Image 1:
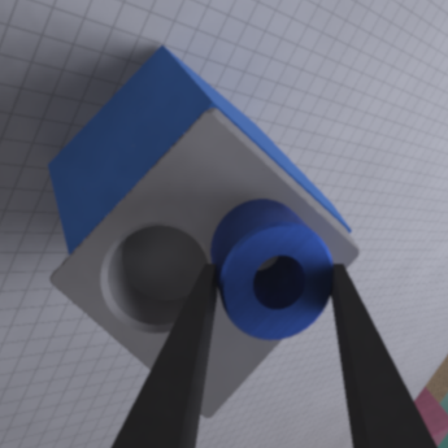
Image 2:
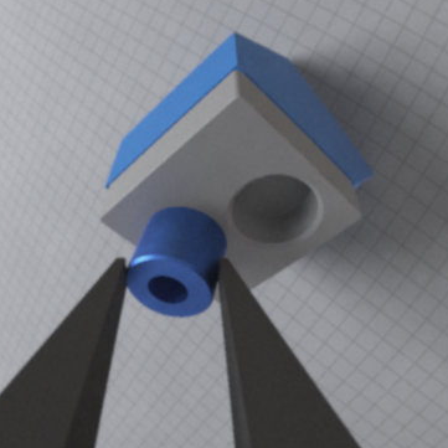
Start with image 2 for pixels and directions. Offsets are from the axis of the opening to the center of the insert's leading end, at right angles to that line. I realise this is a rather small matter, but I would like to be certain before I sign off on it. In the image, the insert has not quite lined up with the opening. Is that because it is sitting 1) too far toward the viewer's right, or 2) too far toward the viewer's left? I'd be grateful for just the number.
2
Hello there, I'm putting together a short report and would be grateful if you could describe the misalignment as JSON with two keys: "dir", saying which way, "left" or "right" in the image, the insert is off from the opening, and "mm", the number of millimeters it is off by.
{"dir": "left", "mm": 38.5}
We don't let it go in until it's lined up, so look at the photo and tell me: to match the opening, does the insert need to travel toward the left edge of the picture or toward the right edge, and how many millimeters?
Toward the right edge, 38.5 mm
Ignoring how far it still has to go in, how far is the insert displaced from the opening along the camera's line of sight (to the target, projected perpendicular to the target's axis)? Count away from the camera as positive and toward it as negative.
+9.4 mm
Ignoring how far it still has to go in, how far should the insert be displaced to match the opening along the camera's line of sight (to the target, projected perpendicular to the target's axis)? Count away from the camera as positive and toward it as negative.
-9.4 mm
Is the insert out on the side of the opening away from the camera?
Yes
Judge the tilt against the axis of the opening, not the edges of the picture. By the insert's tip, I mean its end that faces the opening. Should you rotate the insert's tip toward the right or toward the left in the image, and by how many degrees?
Toward the left, 10°
